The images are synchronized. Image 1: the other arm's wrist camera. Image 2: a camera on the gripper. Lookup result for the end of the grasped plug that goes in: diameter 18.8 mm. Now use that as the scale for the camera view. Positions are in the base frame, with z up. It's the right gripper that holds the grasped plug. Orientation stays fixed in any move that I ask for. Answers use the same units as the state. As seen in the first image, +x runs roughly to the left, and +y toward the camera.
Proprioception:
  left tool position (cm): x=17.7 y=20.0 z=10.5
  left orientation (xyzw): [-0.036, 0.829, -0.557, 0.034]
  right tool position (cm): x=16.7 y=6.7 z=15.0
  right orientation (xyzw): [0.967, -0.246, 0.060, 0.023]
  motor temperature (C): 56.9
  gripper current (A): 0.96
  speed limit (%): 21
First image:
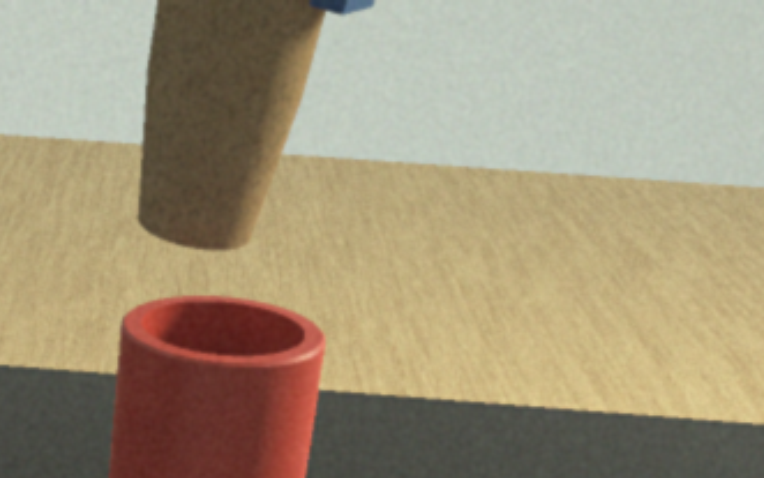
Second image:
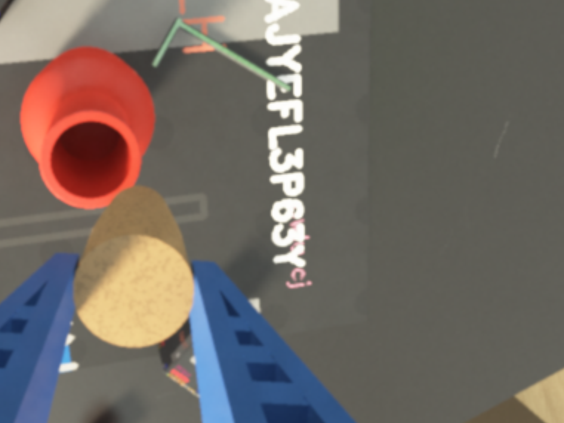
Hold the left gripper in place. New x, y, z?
x=17.7 y=20.0 z=10.5
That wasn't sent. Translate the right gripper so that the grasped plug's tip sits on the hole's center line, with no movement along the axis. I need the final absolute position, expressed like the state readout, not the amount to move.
x=16.2 y=8.2 z=15.0
